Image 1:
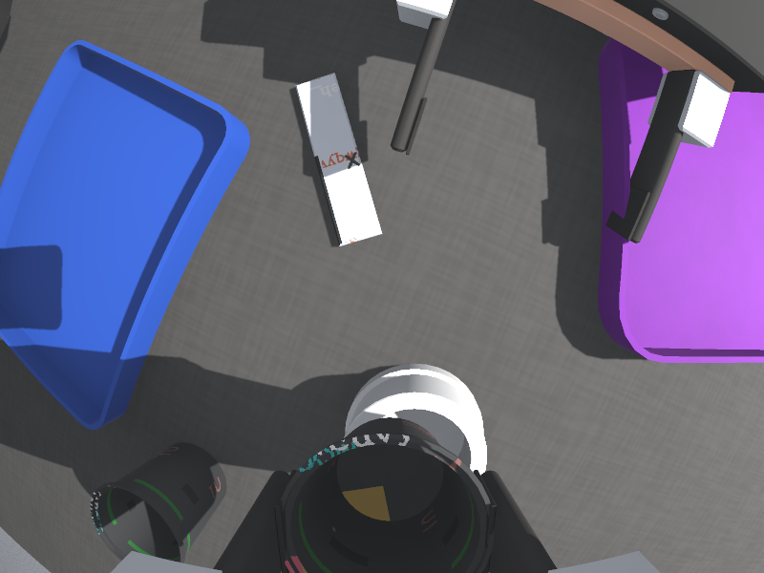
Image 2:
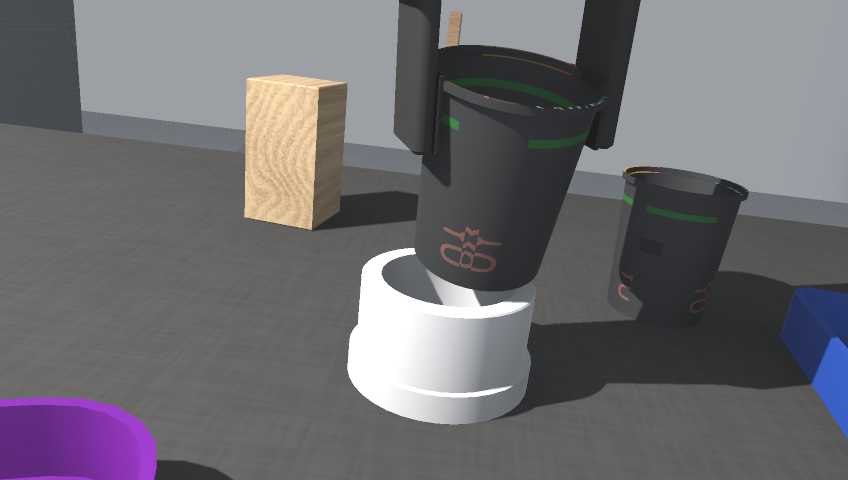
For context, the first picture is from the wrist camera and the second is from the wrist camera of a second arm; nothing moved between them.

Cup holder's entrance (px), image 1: (414, 461)
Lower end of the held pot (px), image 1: (390, 471)
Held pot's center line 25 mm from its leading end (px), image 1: (388, 496)
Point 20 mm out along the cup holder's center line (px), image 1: (413, 492)
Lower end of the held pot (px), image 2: (476, 252)
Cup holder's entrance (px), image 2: (448, 277)
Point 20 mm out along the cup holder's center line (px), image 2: (457, 209)
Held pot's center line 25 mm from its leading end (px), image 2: (494, 173)
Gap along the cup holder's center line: 7.4 mm
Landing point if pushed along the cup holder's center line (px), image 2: (473, 276)
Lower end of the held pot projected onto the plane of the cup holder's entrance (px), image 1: (391, 461)

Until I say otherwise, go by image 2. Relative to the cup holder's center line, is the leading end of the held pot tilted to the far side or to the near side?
Far side

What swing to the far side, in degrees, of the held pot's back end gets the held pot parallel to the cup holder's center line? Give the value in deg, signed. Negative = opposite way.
13

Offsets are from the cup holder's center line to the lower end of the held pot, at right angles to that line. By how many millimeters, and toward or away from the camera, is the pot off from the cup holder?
3.1 mm away from the camera.

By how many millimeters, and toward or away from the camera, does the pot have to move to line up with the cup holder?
3.1 mm toward the camera.

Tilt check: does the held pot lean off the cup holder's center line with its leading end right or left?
Left

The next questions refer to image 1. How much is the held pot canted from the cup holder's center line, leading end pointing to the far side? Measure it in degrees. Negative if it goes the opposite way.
14

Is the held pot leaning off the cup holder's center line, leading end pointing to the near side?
No
